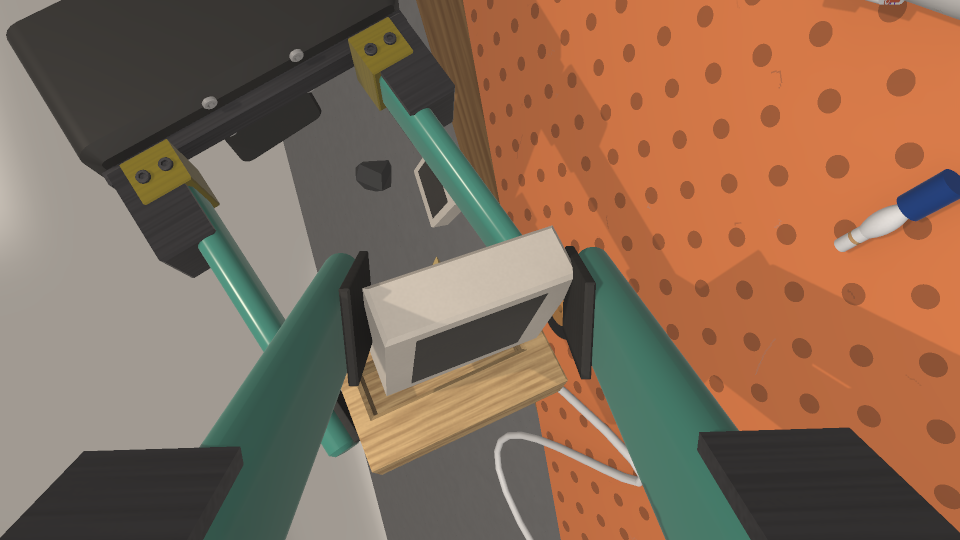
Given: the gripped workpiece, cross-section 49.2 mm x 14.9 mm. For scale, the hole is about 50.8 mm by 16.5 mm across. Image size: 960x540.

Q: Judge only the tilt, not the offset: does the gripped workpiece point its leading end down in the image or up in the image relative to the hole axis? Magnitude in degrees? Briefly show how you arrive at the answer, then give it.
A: Leading end at (454, 344)
30 mm back along its center line: (465, 310)
If it were straight, that would be at (450, 316)
The difference has a component of 6.8 px up in the image
At about 3.68 px/mm, that's 6.8 / 3.68 = 1.8 mm
Its back end leans asin(1.8 / 30) = 3° that way, so its leading end points down in the image
Answer: down, 3 deg
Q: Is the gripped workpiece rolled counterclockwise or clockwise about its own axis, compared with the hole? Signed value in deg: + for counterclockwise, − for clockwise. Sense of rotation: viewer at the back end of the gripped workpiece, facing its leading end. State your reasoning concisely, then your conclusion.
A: Across its leading end, its midline runs from (381, 372) to (522, 319)
Matched to the hole, that would run from (382, 374) to (521, 317)
So it's rolled about 1° clockwise
Answer: -1
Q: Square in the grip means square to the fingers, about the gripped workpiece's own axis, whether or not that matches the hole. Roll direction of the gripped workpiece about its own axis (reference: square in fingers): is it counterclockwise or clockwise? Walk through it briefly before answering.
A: Across its leading end, its midline runs from (381, 372) to (522, 319)
Square in the fingers, that would run from (376, 344) to (529, 345)
So it's rolled about 22° counterclockwise
Answer: counterclockwise
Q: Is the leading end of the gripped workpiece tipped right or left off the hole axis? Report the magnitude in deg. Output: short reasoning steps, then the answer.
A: Leading end at (454, 344)
30 mm back along its center line: (465, 310)
If it were straight, that would be at (450, 316)
The difference has a component of 14.8 px right
At about 3.84 px/mm, that's 14.8 / 3.84 = 3.9 mm
Its back end leans asin(3.9 / 30) = 7° that way, so its leading end points left
Answer: left, 7 deg
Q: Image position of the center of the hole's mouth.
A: (438, 357)
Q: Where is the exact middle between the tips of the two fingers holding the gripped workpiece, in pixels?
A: (468, 291)
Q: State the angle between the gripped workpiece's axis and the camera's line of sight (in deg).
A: 18 deg
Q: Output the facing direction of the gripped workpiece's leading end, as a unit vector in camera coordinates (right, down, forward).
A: [-0.13, 0.41, 0.90]
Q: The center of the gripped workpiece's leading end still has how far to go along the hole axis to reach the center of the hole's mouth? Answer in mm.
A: Unclear from nearly end-on: probably 0 to 11 mm. A side view would help.
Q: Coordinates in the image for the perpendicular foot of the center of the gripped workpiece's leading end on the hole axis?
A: (437, 351)
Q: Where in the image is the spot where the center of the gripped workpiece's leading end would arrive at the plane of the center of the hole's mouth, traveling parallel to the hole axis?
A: (455, 350)
